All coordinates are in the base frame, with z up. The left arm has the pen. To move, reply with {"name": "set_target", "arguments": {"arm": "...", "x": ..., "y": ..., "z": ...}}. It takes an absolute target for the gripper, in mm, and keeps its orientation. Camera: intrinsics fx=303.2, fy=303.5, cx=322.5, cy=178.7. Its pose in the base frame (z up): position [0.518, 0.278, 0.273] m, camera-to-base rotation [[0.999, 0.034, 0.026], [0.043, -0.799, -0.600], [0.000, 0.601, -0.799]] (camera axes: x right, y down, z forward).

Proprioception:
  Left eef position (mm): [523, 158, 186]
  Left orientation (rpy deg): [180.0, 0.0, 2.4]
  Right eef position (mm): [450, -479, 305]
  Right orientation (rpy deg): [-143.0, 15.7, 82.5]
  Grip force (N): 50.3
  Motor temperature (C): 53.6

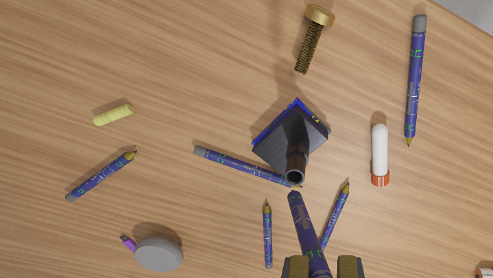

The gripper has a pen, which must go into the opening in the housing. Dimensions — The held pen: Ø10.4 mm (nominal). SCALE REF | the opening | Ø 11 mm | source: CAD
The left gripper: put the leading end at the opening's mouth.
{"name": "set_target", "arguments": {"arm": "left", "x": 524, "y": 159, "z": 171}}
